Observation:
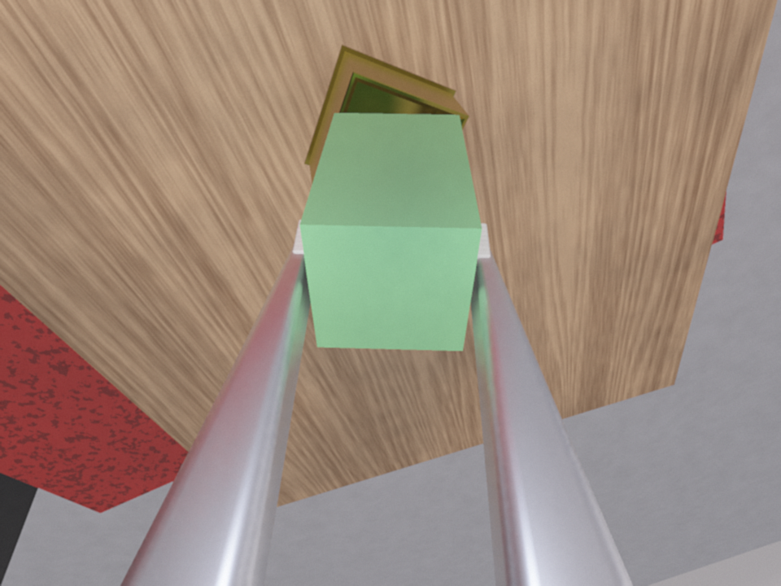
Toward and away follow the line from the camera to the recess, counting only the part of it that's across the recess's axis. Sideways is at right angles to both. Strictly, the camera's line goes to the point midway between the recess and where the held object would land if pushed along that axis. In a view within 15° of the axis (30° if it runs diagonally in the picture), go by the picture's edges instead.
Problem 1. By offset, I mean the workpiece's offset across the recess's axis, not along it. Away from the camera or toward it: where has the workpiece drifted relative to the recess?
Toward it
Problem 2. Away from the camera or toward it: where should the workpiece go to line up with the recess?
Away from it
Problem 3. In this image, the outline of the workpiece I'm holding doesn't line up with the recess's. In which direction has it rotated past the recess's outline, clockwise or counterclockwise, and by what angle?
Counterclockwise, 23°.
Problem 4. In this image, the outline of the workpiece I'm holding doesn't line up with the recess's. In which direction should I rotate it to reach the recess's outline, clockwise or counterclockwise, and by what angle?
Clockwise, 23°.
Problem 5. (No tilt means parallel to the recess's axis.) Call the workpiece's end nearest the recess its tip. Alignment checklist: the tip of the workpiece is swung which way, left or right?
right
